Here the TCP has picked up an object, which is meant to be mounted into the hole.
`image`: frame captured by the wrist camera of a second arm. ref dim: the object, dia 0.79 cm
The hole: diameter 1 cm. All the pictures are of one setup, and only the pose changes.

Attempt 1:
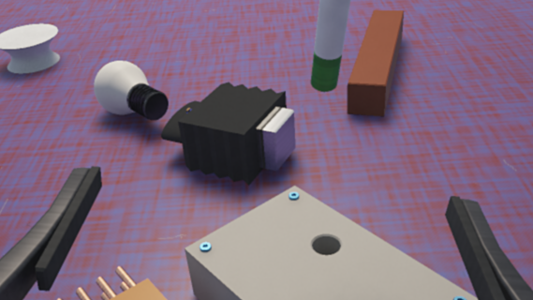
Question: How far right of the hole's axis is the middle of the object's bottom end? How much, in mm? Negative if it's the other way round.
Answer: -0.4
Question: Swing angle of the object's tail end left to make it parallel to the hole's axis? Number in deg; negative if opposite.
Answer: 6
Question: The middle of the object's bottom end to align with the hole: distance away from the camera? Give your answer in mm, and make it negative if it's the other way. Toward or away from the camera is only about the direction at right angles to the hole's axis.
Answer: -2.9
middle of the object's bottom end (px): x=323, y=85
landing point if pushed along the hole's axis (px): x=325, y=238

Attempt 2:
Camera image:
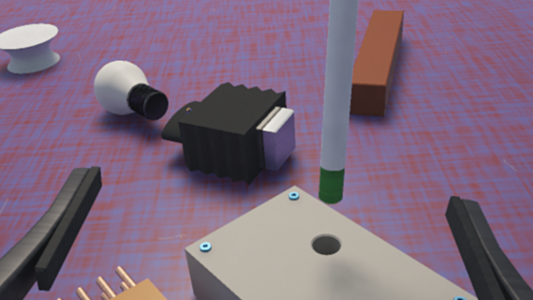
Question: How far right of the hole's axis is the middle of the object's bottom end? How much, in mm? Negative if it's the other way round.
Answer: 1.4
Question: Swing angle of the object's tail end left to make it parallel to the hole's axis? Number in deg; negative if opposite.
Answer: 4
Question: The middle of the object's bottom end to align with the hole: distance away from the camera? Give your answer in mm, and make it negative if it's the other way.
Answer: 0.6
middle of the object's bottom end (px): x=330, y=199
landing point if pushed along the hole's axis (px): x=330, y=245

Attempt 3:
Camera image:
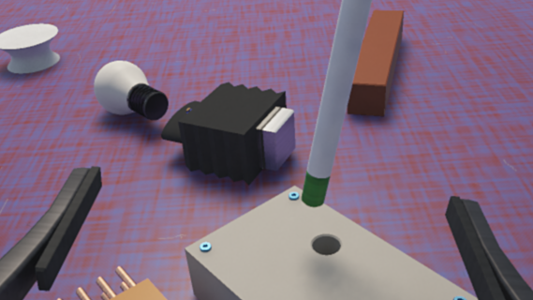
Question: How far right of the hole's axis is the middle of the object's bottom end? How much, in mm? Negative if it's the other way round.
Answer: -4.6
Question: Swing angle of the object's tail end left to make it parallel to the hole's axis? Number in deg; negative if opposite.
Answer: 11
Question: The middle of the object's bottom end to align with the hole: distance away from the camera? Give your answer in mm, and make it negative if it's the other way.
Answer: -2.0
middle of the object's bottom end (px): x=312, y=202
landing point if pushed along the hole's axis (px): x=313, y=240

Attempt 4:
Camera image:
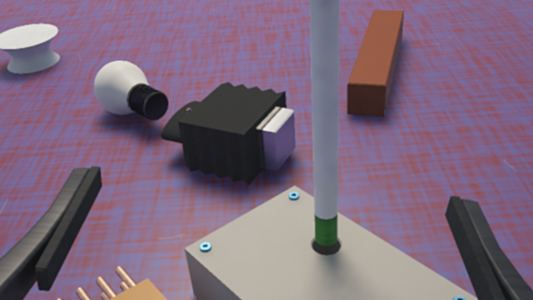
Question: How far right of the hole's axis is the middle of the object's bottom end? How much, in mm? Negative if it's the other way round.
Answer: 0.0
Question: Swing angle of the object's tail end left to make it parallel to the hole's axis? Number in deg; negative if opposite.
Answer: 0
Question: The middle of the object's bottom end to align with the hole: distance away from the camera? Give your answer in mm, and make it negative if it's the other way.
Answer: 0.0
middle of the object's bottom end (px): x=326, y=240
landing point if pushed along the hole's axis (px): x=326, y=244

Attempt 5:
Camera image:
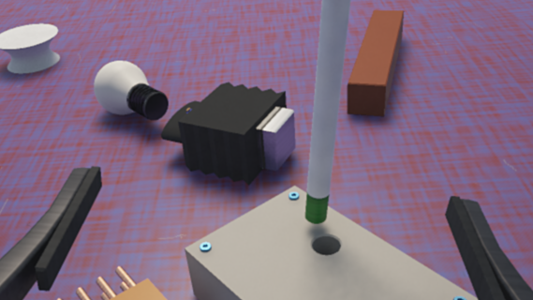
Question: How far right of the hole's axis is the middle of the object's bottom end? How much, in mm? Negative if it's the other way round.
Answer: -3.7
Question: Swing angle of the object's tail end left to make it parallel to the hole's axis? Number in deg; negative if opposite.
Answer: 5
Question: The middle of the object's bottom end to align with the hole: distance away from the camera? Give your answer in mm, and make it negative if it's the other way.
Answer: -9.8
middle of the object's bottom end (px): x=315, y=218
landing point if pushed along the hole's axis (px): x=315, y=226

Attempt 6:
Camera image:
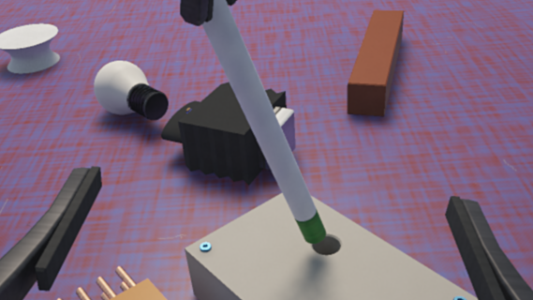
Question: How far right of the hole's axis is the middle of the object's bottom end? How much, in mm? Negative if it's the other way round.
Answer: -3.5
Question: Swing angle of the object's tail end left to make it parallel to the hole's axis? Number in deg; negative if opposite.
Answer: -16
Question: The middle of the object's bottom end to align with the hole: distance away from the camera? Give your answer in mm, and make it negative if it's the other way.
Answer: 3.4
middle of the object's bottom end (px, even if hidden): x=315, y=236
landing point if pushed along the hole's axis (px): x=316, y=250

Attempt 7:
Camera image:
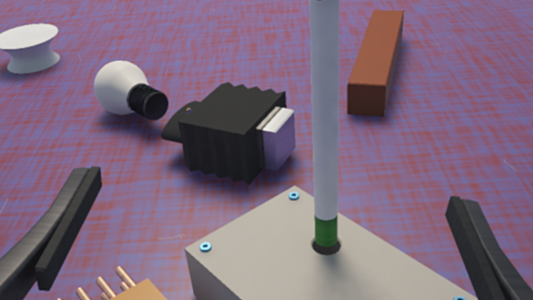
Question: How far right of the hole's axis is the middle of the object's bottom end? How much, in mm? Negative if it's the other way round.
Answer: 0.0
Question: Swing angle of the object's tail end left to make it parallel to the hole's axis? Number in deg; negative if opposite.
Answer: 0
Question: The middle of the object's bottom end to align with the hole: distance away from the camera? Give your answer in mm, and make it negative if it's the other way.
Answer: 0.0
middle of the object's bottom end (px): x=326, y=241
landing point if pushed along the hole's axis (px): x=326, y=244

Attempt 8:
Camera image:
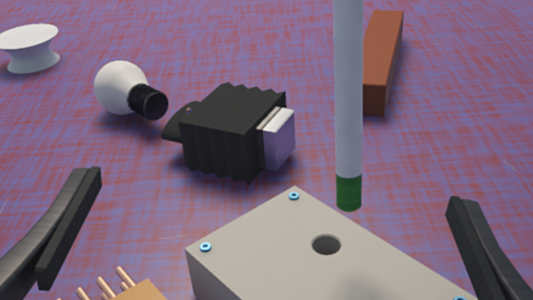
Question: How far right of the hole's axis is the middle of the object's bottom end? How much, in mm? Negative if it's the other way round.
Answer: 7.3
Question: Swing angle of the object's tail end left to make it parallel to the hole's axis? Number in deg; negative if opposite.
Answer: -1
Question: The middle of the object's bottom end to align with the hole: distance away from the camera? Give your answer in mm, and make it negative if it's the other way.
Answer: 7.2
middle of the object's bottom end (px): x=348, y=207
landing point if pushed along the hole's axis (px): x=347, y=259
